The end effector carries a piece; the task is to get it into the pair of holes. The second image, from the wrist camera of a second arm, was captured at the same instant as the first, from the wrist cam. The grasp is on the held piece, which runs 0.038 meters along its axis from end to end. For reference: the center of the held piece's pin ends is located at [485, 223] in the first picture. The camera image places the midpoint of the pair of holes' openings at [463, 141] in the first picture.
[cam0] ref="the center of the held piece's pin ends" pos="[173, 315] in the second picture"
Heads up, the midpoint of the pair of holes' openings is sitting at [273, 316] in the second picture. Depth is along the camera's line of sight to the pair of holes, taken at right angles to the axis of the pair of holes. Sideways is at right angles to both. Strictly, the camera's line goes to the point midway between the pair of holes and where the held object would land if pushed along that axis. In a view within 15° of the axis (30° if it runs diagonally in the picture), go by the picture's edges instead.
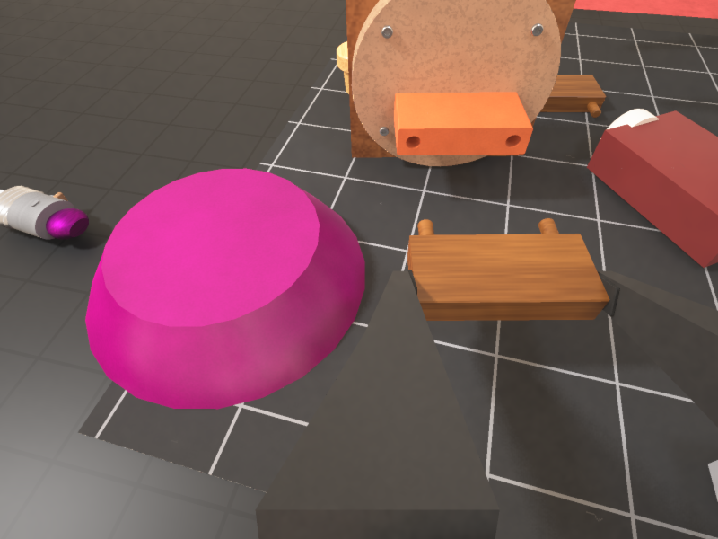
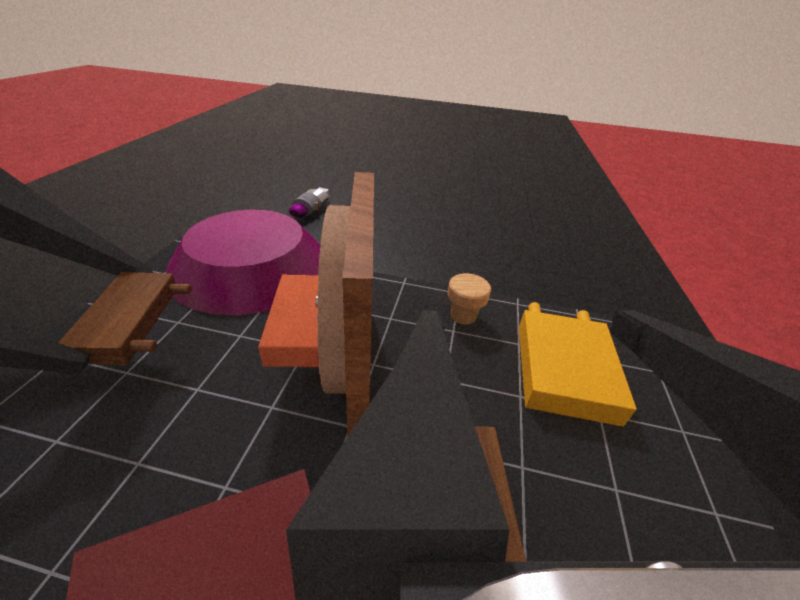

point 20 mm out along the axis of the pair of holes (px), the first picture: [470, 171]
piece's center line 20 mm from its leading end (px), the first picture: [496, 266]
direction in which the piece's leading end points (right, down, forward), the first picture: [0.00, -0.77, 0.64]
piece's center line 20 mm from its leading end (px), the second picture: [132, 314]
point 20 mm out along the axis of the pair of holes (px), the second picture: [234, 315]
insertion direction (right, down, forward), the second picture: [1.00, 0.02, 0.08]
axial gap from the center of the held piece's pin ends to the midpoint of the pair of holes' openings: 50 mm
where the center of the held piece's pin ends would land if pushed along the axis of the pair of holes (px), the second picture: [273, 316]
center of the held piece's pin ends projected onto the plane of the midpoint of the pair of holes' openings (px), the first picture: [464, 141]

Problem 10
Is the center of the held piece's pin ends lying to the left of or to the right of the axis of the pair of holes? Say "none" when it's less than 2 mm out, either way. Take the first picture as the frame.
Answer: none

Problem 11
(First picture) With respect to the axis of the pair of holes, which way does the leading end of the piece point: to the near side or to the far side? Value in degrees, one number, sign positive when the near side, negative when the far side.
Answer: 0
